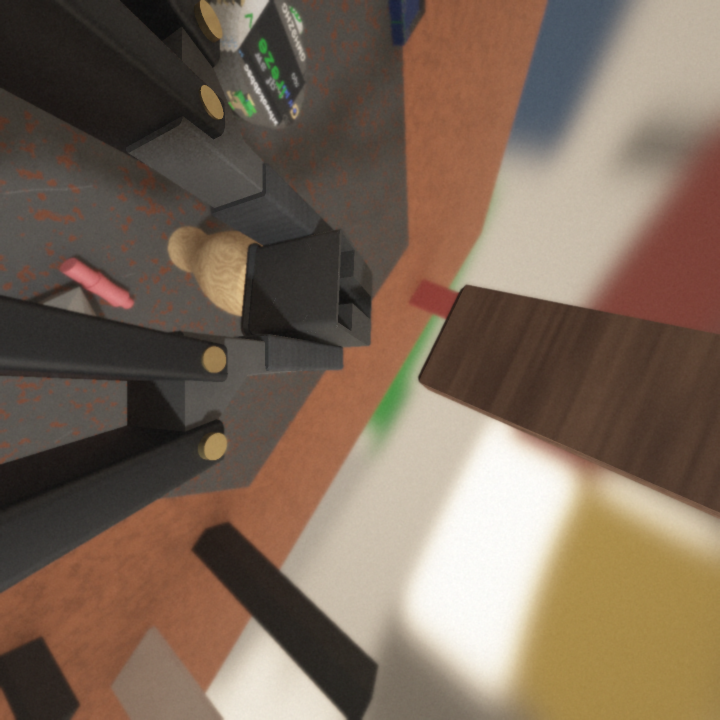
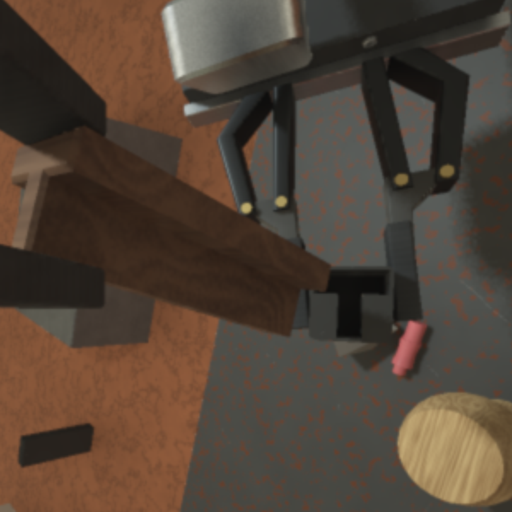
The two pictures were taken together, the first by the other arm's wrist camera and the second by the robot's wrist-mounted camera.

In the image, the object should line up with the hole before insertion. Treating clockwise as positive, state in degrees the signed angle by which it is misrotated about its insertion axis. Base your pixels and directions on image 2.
+7°
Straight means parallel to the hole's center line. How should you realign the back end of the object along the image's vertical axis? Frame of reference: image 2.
Tilt it down
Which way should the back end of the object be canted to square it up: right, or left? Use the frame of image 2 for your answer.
It should be canted right.
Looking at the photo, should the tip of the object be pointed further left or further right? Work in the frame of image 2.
It should be pointed further left.
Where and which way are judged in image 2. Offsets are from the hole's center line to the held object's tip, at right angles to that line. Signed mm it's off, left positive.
19.5 mm
